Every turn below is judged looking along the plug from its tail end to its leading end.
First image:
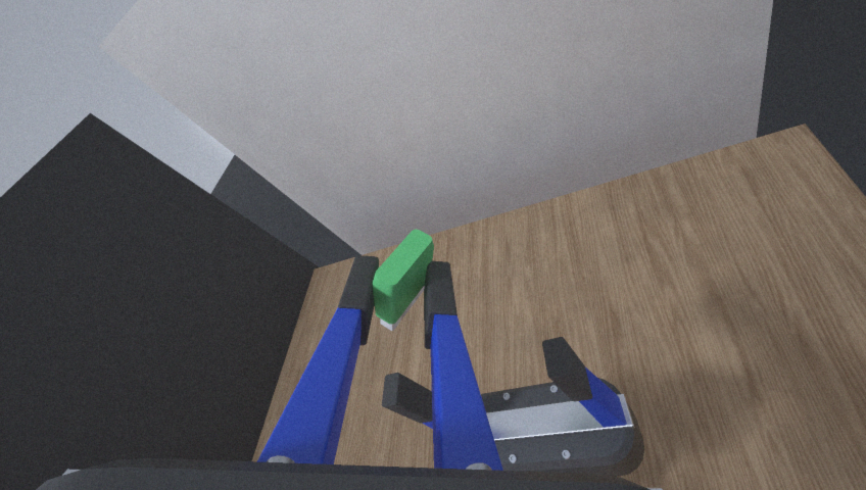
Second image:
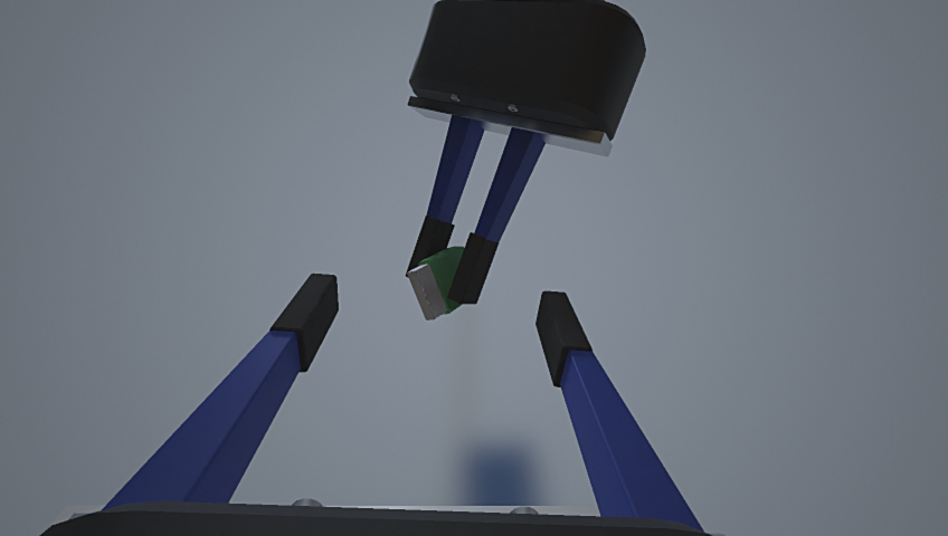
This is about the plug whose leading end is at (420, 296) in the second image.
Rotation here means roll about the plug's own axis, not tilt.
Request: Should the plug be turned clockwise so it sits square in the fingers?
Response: no
